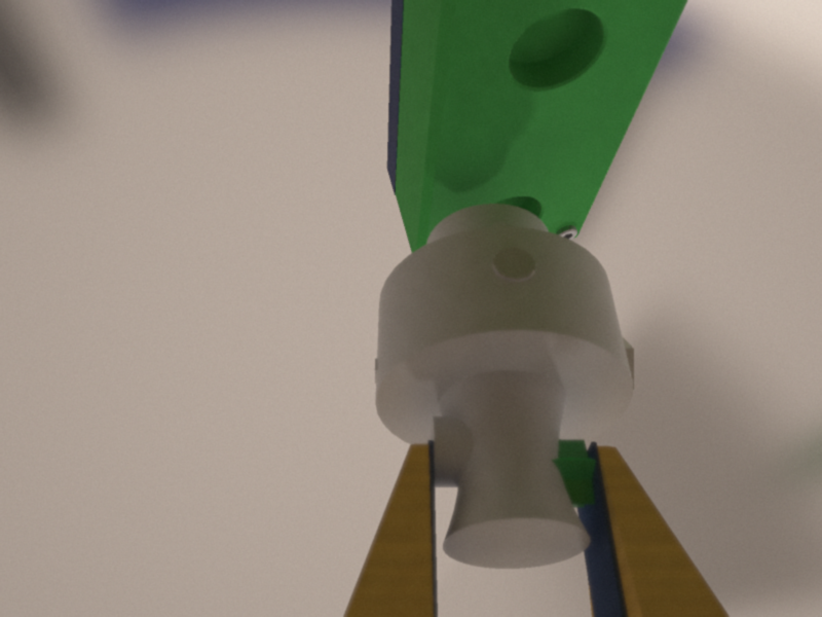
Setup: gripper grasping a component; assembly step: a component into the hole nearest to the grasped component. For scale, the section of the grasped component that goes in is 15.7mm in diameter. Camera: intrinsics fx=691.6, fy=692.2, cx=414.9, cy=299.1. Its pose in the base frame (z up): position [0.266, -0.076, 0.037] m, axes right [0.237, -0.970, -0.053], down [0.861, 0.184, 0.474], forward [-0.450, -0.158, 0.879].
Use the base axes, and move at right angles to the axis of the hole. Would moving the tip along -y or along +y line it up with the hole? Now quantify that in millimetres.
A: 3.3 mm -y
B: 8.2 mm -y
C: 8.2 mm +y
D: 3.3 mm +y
B

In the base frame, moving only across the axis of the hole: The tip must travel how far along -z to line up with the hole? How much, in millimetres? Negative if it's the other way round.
-9.1

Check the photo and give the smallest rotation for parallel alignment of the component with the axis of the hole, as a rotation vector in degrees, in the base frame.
[0, -10, -14]

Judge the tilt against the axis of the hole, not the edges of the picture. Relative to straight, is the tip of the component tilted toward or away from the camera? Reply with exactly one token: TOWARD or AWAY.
AWAY

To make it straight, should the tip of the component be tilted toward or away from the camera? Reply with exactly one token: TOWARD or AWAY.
TOWARD

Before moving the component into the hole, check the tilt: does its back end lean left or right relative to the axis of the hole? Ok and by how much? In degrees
10° left

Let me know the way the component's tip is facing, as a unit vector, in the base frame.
[-0.95, -0.24, 0.18]

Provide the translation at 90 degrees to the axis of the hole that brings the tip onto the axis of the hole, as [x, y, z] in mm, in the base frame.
[0.0, -8.2, 9.1]

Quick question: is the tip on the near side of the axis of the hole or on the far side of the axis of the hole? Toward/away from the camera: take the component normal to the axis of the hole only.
near side
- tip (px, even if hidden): [485, 225]
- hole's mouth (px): [507, 220]
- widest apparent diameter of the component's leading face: 55 px
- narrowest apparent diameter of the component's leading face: 38 px
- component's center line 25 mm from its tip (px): [494, 322]
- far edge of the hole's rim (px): [512, 236]
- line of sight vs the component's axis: 46°
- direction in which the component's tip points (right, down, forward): [0.00, -0.78, 0.62]
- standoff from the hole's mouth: 6.1 mm
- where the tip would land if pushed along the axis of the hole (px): [477, 201]
